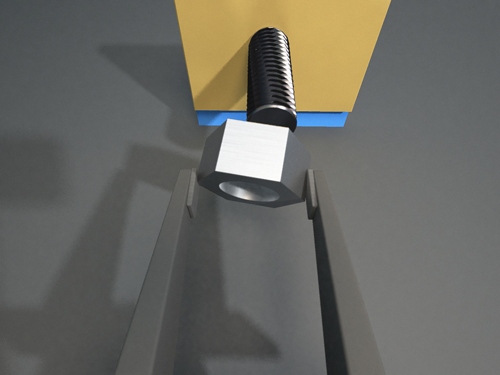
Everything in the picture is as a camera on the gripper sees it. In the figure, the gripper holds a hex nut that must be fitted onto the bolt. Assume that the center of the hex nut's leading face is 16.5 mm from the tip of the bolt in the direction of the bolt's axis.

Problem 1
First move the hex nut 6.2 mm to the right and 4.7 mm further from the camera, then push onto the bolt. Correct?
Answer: Not yet. Tilt the hex nut's rear end 11° to the right and 17° nearer to the camera, pivoting on its leading end. Then make that move, and push it straight on.
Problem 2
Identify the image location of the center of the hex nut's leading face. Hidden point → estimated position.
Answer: (258, 145)
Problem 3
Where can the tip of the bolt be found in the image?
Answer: (271, 125)
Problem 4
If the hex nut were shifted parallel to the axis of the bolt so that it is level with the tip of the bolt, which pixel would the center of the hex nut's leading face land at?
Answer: (258, 118)
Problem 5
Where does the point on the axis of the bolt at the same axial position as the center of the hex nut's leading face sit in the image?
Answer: (272, 153)
